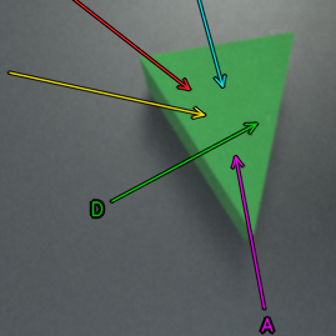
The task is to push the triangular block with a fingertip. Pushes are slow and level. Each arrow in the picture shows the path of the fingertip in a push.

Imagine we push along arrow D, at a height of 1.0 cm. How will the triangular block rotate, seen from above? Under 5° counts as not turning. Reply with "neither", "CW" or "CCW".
CCW
